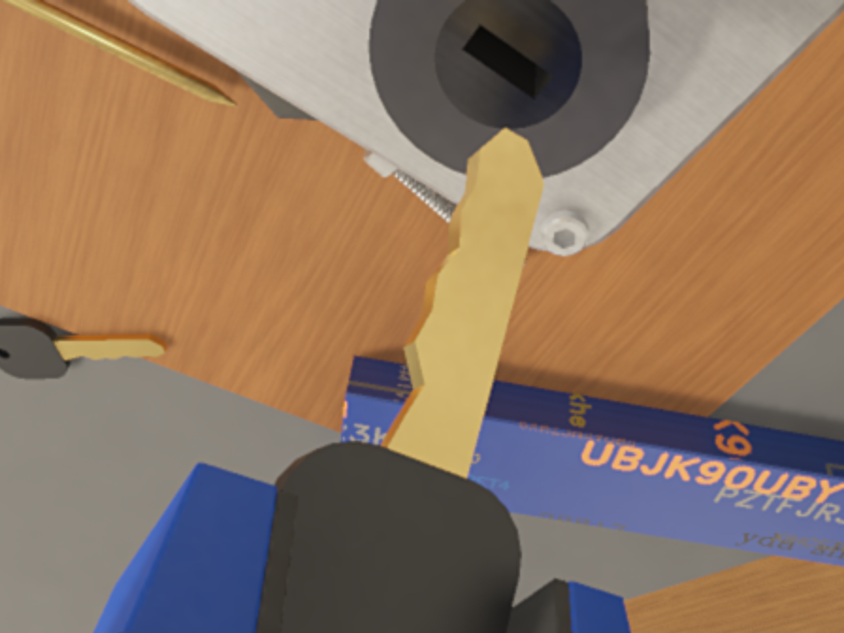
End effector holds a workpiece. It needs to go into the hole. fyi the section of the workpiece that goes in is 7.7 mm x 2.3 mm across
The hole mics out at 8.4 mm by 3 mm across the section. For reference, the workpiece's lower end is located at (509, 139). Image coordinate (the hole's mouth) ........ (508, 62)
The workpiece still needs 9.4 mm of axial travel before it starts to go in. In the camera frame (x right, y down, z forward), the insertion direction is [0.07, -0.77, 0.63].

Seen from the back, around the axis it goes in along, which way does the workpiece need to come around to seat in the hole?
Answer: Clockwise

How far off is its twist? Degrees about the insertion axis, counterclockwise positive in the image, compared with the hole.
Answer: +2

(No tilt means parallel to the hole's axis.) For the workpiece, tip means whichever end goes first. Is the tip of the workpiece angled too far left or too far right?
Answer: Too far right

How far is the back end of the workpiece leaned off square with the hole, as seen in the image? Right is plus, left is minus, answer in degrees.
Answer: -10°

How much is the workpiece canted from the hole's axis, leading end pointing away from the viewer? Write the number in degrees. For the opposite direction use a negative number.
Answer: -24

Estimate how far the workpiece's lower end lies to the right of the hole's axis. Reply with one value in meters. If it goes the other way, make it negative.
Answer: +0.0008

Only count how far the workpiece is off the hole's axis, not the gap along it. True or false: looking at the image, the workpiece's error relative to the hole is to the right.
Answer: True

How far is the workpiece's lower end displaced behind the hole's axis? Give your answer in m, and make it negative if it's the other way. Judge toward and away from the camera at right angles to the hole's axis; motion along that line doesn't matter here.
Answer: +0.0020

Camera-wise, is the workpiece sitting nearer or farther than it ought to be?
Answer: farther

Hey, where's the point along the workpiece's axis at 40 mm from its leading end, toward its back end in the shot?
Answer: (386, 581)

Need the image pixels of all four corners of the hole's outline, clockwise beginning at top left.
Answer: (480, 23), (553, 75), (534, 99), (461, 49)

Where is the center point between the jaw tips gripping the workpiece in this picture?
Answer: (371, 592)

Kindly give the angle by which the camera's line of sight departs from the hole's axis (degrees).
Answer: 28°

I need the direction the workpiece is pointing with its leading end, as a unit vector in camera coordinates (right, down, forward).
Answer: [0.25, -0.94, 0.25]

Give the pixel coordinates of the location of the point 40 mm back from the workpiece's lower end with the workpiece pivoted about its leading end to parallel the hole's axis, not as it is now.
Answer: (479, 509)

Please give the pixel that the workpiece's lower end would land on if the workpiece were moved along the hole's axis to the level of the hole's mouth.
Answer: (514, 83)

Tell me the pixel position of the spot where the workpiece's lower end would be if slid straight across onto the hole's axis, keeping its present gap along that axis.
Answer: (502, 118)

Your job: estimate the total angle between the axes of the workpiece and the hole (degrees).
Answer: 26°
